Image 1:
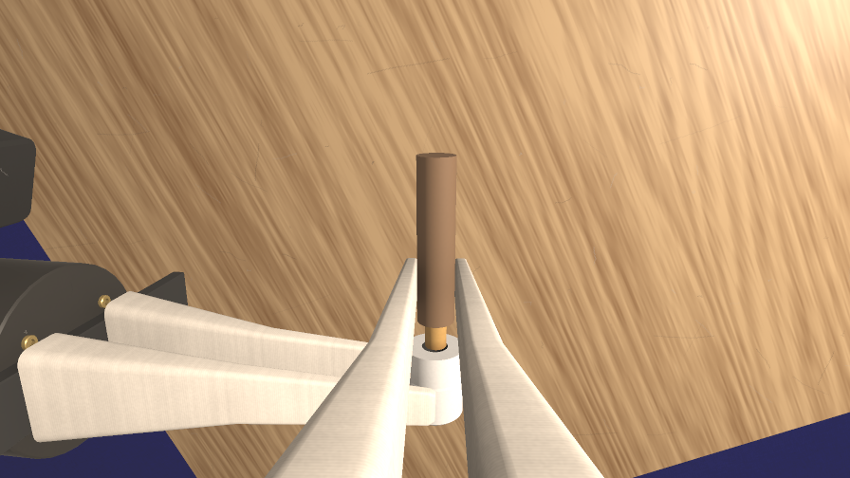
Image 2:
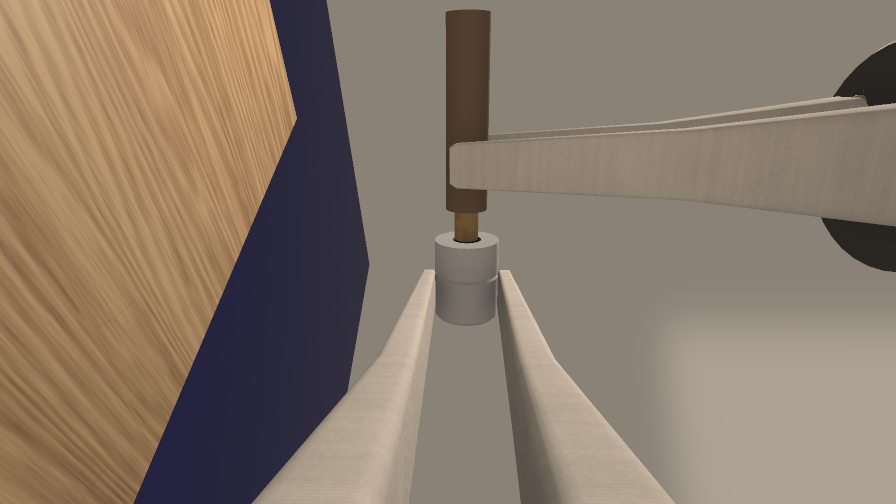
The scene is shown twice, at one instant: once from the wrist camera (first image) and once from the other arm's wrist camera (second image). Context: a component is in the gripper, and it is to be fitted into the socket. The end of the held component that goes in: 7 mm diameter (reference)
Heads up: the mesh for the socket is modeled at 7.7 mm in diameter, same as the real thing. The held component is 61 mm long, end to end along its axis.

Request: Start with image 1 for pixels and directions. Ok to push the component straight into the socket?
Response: Yes. It's lined up and straight, so slide it straight in.
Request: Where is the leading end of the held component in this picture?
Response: (435, 345)
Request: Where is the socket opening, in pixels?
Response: (434, 345)
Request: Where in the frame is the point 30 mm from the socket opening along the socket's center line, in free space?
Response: (435, 257)
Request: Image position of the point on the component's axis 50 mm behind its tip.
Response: (436, 193)
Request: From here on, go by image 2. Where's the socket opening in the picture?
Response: (466, 239)
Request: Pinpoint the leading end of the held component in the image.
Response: (466, 238)
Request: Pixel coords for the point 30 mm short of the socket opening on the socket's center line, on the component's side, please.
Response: (467, 135)
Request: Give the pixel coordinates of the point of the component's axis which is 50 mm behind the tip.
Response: (467, 58)
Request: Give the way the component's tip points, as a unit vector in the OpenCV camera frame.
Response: [0.00, 0.95, 0.31]
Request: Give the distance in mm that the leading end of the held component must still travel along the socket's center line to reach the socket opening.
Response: 0.2 mm
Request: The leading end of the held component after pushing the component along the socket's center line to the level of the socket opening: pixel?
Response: (466, 239)
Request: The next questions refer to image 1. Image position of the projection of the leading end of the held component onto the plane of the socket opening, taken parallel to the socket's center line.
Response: (435, 345)
